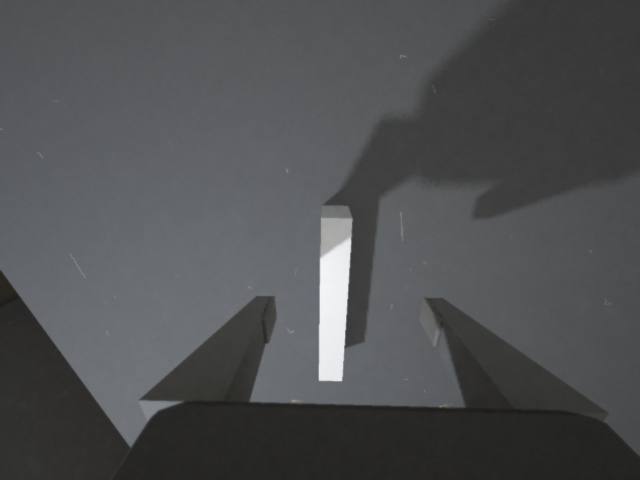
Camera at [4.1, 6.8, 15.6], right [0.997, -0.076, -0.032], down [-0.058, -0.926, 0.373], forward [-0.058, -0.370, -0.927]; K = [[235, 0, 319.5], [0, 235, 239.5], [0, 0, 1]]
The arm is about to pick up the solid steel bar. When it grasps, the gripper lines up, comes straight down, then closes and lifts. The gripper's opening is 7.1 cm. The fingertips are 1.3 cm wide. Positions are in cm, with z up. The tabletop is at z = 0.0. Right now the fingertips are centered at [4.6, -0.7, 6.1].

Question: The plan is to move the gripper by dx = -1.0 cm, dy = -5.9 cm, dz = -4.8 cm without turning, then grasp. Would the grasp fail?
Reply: No.

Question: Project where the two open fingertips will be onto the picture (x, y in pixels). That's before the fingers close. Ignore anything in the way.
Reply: [287, 329] and [379, 330]

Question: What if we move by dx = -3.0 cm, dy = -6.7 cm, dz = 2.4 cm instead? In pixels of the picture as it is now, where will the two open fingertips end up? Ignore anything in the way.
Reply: [227, 444] and [366, 449]

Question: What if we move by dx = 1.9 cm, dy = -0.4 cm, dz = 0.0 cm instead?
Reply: [314, 312] and [459, 314]

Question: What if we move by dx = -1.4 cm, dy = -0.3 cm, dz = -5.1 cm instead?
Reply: [272, 264] and [373, 265]

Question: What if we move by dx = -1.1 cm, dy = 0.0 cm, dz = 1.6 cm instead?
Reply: [242, 331] and [408, 334]
